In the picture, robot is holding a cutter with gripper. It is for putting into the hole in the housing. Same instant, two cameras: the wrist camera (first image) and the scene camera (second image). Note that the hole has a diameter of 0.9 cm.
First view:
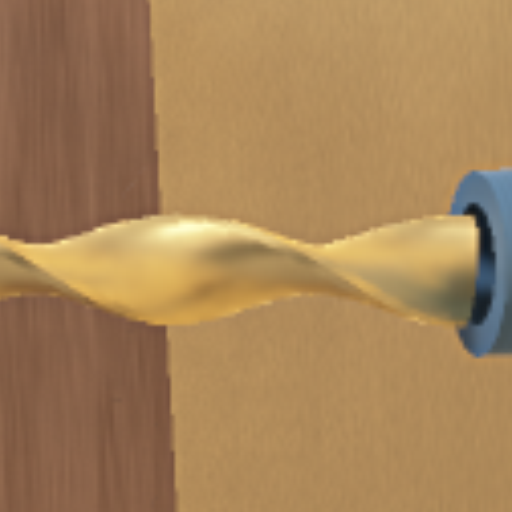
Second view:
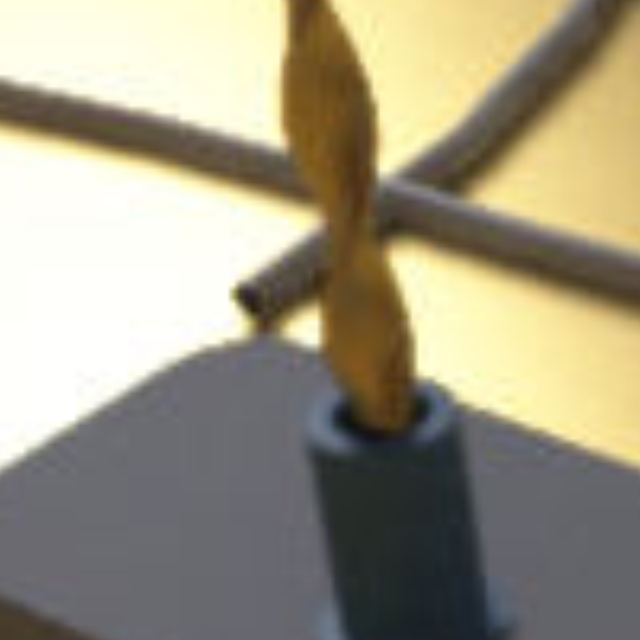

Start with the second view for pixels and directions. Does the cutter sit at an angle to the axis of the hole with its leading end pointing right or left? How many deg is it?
Right, 0.4 deg

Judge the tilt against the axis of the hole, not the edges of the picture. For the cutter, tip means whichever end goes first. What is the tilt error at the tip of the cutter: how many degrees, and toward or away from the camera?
3.1° toward the camera

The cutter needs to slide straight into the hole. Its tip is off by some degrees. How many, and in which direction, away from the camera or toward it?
3.1 degrees, toward the camera.
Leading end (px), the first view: (468, 271)
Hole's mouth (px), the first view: (474, 264)
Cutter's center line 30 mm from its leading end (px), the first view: (62, 269)
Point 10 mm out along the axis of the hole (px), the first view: (338, 270)
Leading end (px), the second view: (380, 413)
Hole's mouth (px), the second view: (380, 413)
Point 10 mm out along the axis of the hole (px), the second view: (364, 314)
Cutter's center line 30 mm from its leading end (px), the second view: (323, 95)
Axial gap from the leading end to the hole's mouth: 0 mm
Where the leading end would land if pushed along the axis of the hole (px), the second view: (380, 416)
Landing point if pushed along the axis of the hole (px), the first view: (473, 270)

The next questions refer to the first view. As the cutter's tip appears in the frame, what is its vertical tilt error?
Tip tilted down

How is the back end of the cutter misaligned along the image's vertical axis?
Tilted up
